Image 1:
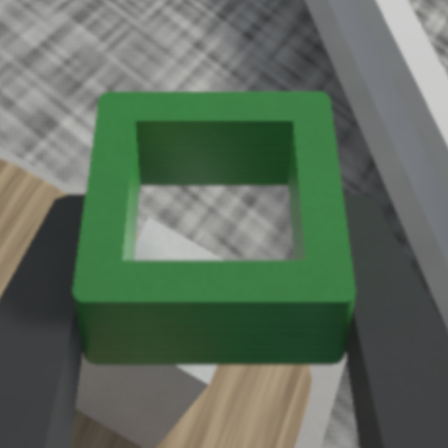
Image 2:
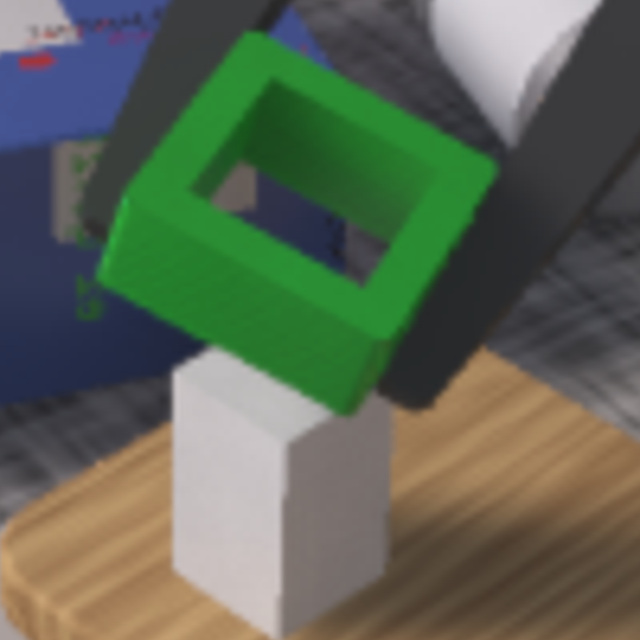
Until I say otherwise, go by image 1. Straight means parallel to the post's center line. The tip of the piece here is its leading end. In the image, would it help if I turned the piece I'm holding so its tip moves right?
No
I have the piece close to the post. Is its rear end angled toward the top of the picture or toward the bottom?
Top
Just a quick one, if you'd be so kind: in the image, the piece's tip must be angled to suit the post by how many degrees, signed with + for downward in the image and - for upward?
-6°
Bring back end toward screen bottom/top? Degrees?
Toward screen bottom, 6°
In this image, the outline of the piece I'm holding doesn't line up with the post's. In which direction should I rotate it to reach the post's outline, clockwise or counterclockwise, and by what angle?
Clockwise, 21°.
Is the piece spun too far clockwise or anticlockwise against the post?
anticlockwise
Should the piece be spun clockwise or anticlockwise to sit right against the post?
clockwise
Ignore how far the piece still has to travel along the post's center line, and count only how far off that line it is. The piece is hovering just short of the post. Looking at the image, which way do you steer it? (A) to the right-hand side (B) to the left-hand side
B
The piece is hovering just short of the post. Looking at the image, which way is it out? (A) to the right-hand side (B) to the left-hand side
A
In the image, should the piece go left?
Yes
